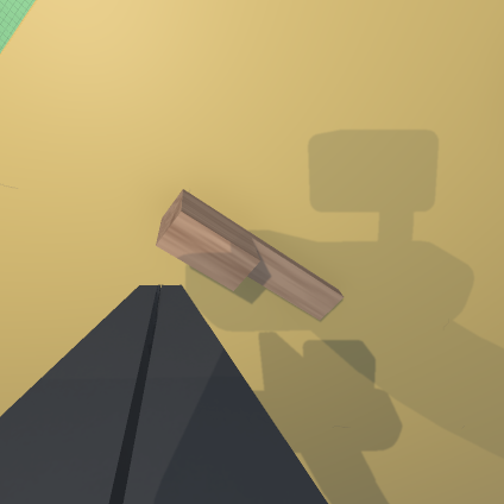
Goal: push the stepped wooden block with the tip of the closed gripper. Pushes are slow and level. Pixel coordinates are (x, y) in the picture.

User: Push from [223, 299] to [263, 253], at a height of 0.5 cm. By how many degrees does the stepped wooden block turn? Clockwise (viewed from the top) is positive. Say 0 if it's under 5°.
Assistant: -23
